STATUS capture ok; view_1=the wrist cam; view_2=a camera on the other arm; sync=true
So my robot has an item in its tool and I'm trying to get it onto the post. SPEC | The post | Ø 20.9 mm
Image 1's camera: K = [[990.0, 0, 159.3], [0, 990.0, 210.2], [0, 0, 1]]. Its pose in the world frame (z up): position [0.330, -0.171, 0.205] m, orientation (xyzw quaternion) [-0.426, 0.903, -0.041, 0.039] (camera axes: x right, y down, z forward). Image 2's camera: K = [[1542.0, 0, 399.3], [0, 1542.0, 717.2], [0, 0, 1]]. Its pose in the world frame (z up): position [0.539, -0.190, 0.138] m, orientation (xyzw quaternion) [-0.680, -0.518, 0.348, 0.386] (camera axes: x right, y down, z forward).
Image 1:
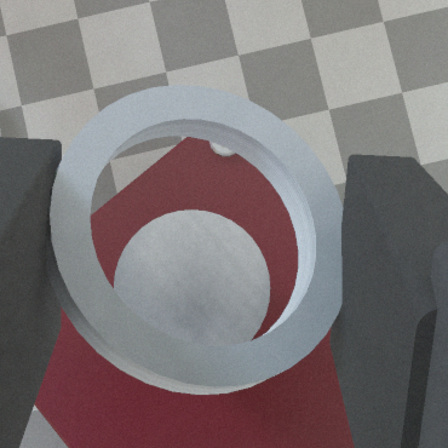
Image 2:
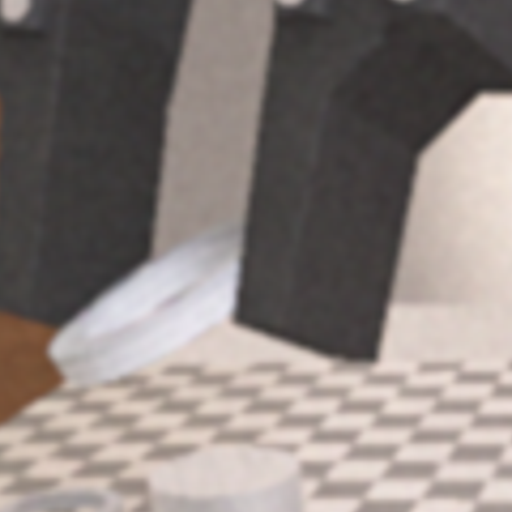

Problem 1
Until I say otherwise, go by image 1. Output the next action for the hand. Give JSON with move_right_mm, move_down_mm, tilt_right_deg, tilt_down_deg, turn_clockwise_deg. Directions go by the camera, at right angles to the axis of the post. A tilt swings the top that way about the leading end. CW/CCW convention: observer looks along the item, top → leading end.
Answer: {"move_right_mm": -0.2, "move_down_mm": 4.4, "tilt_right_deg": -20, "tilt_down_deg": 14, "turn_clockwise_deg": 0}
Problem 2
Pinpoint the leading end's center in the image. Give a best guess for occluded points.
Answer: [192, 241]
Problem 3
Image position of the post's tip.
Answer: [191, 287]
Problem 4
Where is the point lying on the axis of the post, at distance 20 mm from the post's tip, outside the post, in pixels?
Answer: [191, 282]
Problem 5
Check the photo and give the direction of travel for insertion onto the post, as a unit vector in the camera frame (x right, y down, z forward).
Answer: [0.04, 0.11, 0.99]
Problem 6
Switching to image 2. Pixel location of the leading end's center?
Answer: [182, 312]
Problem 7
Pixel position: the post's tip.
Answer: [224, 470]
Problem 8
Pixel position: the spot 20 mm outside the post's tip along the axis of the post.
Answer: [204, 325]
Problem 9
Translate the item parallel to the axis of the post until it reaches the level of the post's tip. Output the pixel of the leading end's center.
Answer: [205, 480]
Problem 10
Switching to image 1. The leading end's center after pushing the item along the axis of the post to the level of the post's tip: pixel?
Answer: [193, 254]
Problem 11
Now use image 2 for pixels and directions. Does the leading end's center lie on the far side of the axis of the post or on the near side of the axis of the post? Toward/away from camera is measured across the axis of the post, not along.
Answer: near side
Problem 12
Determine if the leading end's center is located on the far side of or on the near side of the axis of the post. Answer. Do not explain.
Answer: near side
